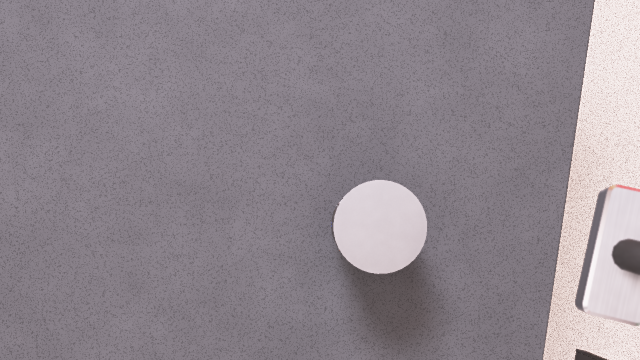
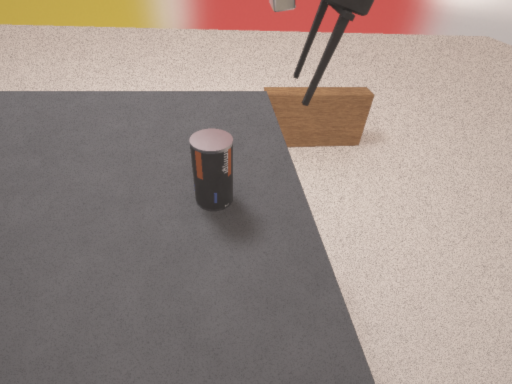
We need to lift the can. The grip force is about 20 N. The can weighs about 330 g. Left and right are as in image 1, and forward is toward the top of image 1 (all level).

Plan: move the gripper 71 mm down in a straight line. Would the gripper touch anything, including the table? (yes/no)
no
